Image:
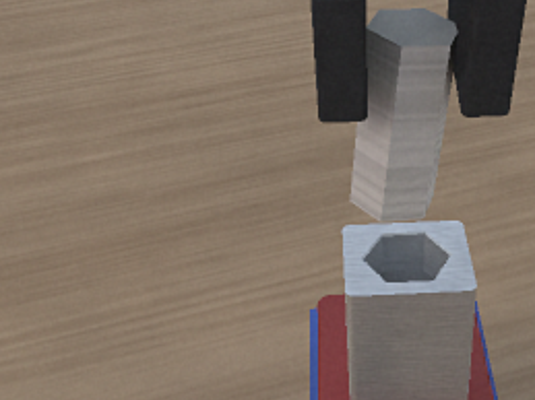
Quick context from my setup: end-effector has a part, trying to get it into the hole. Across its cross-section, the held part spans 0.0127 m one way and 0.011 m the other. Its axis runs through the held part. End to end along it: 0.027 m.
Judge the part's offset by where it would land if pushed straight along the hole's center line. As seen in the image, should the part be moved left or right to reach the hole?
Right
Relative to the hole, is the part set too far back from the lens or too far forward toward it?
Too far forward toward the lens, 10 mm.
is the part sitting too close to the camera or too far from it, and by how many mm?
too close to the camera, 10 mm
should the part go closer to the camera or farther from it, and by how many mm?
farther from the camera, 10 mm
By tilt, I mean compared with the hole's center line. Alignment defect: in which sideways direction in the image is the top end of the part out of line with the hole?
Right
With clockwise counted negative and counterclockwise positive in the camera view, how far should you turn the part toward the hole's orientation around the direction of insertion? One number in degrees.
-11.0°
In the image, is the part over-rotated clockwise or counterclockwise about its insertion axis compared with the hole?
counterclockwise
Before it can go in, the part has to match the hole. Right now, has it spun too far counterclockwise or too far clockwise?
counterclockwise
